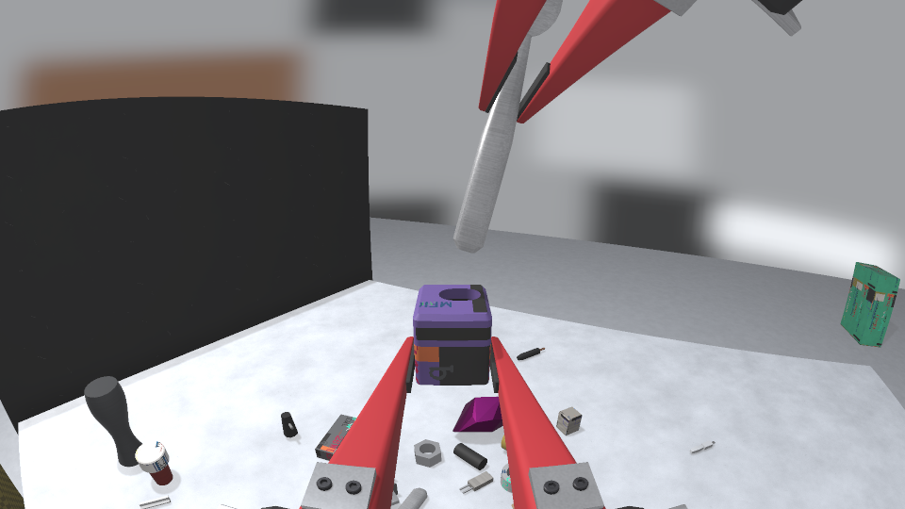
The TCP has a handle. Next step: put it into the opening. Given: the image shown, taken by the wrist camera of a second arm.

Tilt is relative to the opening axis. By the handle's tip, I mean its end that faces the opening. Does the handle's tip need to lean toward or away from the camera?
It needs to lean away from the camera.
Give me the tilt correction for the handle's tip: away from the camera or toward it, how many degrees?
Away from the camera, 3°
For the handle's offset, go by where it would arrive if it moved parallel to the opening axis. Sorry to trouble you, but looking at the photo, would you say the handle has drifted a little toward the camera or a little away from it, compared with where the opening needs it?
away
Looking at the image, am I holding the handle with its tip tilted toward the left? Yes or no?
Yes
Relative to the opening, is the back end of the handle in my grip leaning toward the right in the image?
Yes
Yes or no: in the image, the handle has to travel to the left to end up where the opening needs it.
Yes
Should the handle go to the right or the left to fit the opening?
It should go to the left.
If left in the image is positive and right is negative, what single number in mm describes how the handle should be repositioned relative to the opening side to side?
+3 mm
